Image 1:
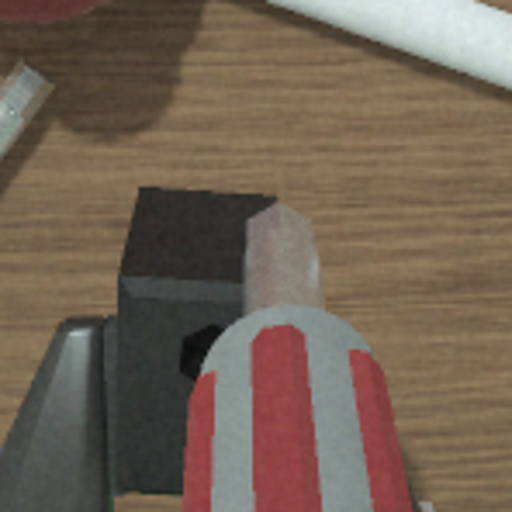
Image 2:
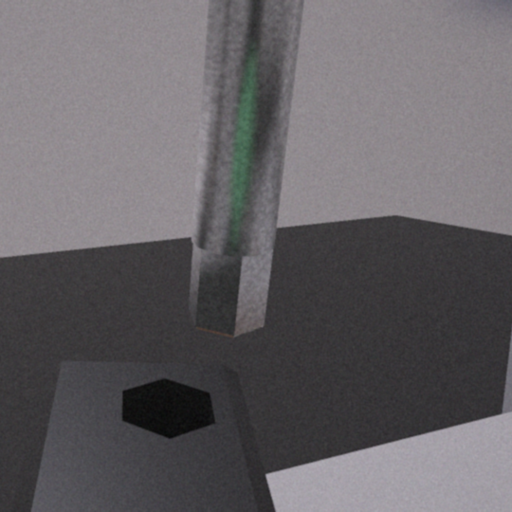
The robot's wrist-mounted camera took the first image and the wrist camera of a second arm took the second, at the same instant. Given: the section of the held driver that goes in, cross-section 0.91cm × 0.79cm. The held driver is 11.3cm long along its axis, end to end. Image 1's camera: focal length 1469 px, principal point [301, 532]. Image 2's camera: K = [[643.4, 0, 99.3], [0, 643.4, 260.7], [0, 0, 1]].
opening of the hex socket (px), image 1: [213, 357]
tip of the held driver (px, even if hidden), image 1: [279, 235]
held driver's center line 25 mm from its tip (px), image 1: [284, 311]
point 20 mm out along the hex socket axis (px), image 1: [207, 426]
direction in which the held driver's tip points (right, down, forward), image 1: [-0.04, -0.51, 0.86]
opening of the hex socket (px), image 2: [167, 406]
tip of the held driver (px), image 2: [224, 321]
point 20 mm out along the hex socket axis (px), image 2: [176, 200]
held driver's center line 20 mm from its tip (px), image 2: [240, 153]
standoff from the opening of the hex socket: 0.2 mm
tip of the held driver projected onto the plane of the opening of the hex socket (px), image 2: [224, 323]
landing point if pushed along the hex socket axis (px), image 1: [279, 235]

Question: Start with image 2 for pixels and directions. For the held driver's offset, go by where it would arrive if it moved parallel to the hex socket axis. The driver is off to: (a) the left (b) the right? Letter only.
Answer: b

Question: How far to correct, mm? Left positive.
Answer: 5.4 mm

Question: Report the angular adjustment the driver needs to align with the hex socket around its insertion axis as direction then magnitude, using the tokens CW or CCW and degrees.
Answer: CW 5.3

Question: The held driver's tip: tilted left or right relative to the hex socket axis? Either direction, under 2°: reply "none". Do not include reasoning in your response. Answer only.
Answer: none

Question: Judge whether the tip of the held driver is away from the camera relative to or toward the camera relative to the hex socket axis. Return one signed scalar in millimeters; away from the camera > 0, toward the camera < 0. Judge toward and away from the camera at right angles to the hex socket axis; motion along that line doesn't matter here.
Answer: +18.0

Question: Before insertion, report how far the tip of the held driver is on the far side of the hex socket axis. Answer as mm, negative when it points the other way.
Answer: +18.0

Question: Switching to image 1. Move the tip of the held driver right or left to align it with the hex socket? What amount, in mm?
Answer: 7.9 mm left

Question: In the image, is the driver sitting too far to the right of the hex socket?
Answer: Yes
